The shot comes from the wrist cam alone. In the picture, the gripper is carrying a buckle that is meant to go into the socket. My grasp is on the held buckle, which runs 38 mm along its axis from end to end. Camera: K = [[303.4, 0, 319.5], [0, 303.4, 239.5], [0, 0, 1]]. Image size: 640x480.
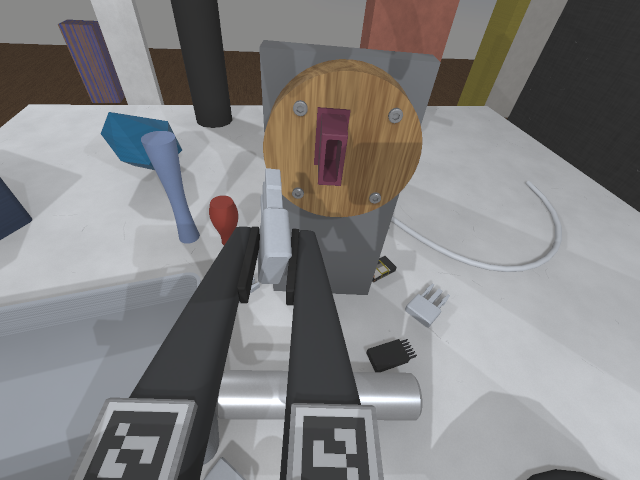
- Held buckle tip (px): x=269, y=184
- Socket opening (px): x=332, y=162
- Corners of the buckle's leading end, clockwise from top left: x=265, y=168, x=280, y=169, x=273, y=198, x=260, y=197
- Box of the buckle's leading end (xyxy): [260, 168, 280, 198]
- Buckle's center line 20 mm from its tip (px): x=271, y=226
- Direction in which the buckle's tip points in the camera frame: [-0.12, -0.86, 0.50]
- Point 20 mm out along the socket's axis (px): x=333, y=189
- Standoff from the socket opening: 1.3 cm
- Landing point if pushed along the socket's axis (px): x=273, y=166
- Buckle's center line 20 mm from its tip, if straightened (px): x=262, y=217

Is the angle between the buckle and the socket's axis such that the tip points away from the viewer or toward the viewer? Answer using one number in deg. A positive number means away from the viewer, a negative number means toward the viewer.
-15

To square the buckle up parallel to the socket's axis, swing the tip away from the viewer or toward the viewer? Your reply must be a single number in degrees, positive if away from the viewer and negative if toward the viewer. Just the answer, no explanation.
15

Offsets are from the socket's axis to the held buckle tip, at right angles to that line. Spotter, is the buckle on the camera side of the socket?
No

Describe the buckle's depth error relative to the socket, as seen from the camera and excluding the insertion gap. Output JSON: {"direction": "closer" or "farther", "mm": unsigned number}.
{"direction": "farther", "mm": 5}

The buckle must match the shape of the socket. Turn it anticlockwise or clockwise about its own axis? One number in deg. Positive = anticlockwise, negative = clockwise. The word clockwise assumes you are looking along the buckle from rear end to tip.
10

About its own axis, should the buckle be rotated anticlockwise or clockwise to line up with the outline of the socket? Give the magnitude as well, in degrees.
10° anticlockwise

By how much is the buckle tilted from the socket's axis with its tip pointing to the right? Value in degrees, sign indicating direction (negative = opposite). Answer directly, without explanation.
-9

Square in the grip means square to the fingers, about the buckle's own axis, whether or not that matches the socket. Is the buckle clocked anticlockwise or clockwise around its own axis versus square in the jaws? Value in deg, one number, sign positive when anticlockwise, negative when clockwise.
-12

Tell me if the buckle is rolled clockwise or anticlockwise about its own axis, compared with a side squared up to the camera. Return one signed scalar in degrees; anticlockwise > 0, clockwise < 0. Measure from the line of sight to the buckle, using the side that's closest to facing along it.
-9
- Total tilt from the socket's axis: 17°
